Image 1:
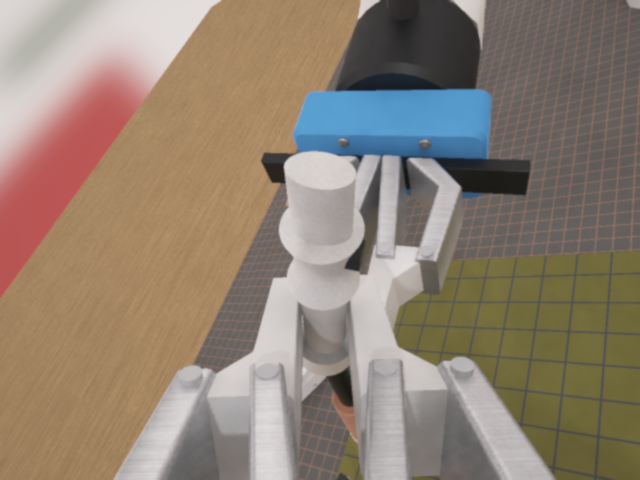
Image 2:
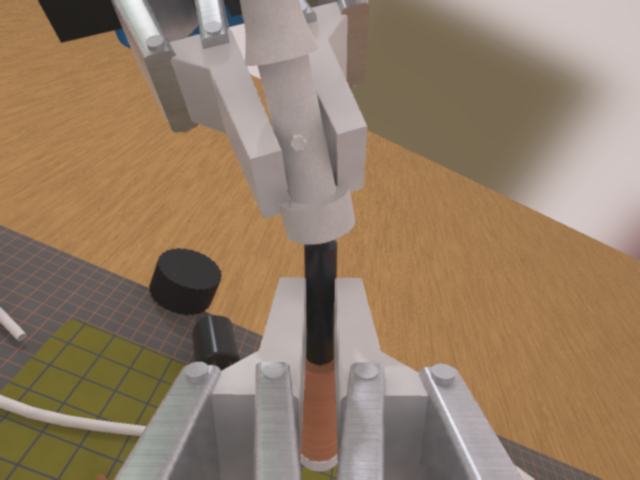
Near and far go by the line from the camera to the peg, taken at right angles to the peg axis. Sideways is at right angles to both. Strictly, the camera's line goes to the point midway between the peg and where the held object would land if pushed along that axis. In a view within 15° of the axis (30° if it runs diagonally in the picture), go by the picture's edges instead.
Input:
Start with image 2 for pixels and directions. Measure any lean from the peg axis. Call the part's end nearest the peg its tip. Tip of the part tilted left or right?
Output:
Right
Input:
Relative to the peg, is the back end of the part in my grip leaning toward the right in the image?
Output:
No
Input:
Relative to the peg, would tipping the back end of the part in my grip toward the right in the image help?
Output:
Yes
